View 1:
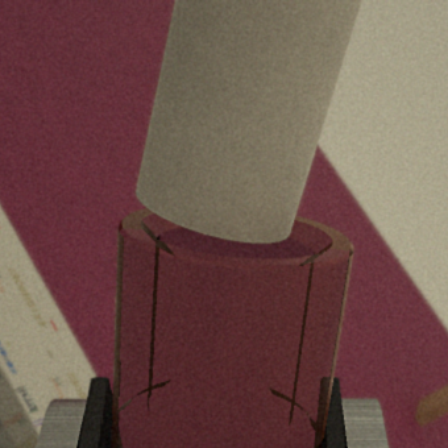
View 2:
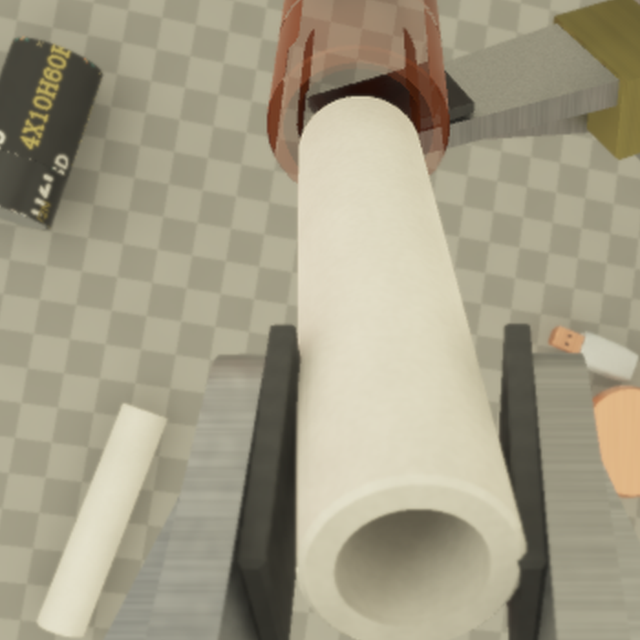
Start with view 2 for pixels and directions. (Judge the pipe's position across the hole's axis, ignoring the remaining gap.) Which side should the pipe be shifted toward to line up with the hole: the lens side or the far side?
the lens side
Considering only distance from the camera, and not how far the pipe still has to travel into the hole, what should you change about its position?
Move it closer to the camera
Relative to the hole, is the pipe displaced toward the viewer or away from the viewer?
Away from the viewer
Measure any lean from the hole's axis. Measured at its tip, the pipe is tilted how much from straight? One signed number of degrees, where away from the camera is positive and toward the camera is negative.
+10°
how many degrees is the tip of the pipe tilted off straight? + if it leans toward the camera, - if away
-10°
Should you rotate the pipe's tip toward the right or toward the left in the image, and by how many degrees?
Toward the right, 3°
